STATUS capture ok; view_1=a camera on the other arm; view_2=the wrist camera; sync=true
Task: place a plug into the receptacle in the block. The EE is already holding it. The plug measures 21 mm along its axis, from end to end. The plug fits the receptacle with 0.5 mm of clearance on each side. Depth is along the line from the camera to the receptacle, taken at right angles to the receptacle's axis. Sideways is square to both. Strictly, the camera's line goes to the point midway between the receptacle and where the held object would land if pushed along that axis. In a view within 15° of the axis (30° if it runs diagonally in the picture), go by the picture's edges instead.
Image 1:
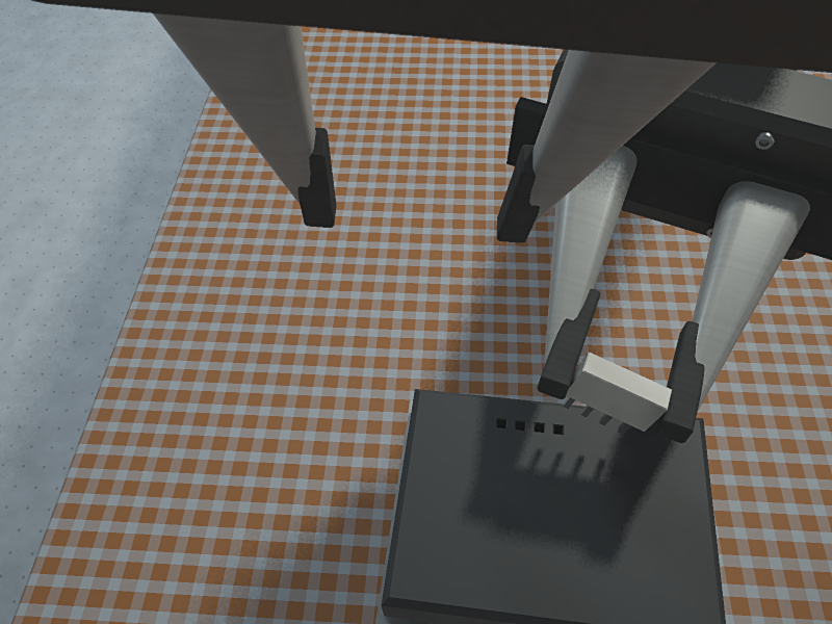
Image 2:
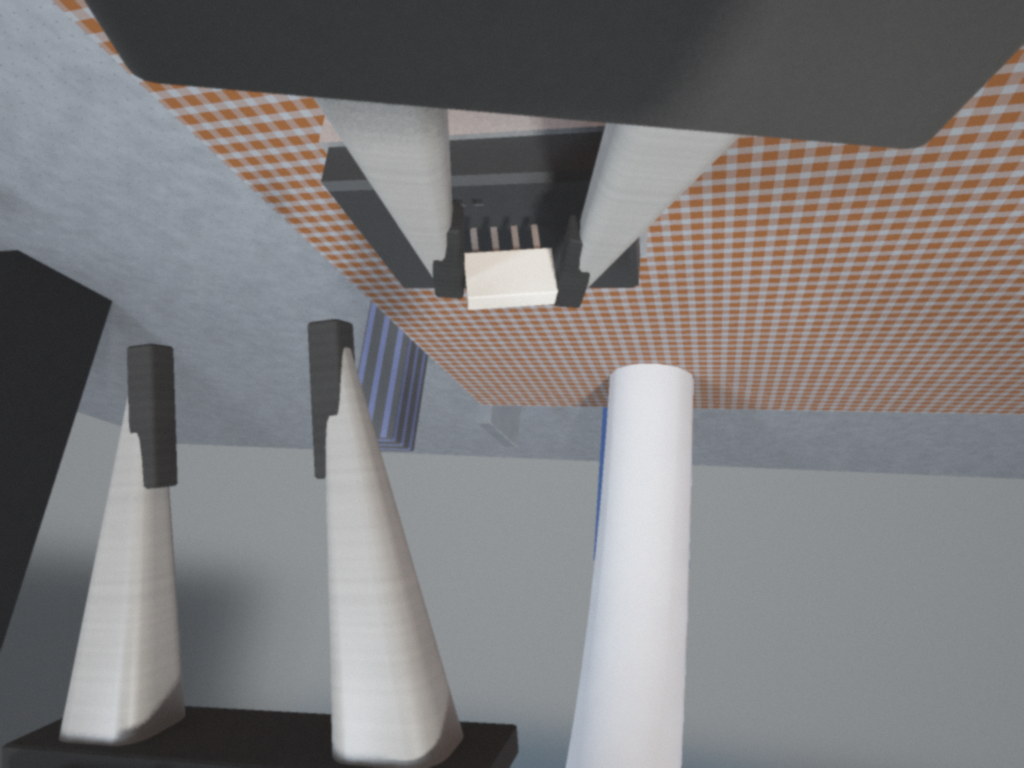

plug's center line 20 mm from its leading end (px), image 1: (626, 381)
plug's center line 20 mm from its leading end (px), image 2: (512, 298)
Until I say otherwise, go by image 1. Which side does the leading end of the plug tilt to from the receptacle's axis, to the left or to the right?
left
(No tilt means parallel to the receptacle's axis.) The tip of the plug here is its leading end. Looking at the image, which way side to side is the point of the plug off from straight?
Left
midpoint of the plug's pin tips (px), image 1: (593, 418)
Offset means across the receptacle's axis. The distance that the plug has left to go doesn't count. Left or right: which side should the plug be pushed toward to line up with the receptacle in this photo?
left
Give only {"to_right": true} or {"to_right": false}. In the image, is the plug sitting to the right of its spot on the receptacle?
{"to_right": true}
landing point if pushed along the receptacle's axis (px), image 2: (506, 200)
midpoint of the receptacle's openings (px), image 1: (530, 426)
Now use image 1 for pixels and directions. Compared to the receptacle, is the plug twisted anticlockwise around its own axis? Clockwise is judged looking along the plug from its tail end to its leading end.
no
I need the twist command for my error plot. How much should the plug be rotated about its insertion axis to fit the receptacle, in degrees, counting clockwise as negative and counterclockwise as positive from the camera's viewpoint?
15.2°
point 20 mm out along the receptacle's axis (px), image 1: (538, 390)
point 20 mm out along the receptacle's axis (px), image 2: (439, 271)
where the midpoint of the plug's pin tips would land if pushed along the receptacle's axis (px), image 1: (588, 431)
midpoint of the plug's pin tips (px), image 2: (503, 228)
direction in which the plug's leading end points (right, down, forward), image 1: [-0.18, 0.54, 0.82]
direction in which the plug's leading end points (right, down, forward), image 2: [-0.11, -0.93, 0.35]
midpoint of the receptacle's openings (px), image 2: (449, 203)
